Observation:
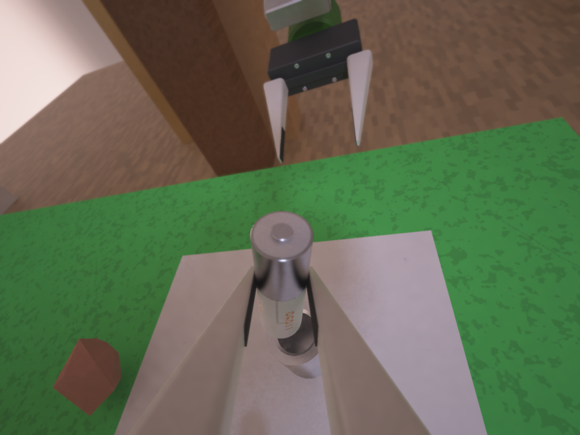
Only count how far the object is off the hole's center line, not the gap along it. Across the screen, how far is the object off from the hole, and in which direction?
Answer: 3.2 mm to the left
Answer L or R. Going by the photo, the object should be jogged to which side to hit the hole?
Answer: R
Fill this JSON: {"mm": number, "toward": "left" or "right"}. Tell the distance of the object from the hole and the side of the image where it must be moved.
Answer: {"mm": 3.2, "toward": "right"}
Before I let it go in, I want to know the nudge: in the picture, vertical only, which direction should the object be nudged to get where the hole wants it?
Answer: Down
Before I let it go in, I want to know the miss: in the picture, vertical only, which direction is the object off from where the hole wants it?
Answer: Up
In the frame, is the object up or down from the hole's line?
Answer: It's up from the line in the frame.
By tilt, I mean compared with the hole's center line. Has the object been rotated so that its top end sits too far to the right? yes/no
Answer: yes
